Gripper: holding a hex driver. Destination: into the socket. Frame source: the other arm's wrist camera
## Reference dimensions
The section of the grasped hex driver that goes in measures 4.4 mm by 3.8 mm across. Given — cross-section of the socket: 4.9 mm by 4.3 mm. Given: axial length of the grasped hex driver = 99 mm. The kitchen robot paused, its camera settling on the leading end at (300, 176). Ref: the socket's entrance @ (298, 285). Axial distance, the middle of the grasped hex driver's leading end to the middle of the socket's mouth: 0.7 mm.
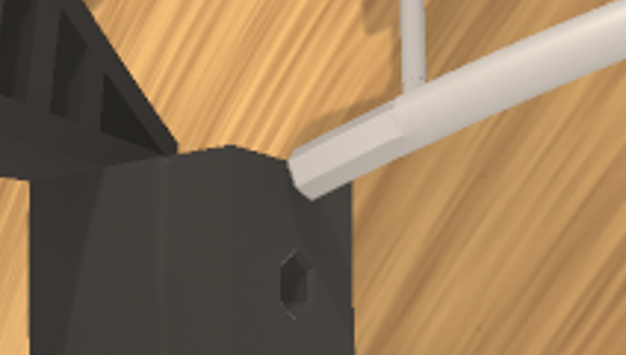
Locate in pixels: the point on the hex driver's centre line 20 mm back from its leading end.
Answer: (523, 70)
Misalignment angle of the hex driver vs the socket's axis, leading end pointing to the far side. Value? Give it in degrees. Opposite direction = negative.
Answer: -6.1
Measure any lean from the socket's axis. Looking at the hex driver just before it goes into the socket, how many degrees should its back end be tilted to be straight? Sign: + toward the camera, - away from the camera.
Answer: +6.1°
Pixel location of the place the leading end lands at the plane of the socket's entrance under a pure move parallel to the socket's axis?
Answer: (292, 177)
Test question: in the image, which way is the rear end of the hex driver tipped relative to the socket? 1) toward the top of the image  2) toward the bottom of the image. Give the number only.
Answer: 1
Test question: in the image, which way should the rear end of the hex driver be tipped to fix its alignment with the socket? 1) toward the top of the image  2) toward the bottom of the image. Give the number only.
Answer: 2
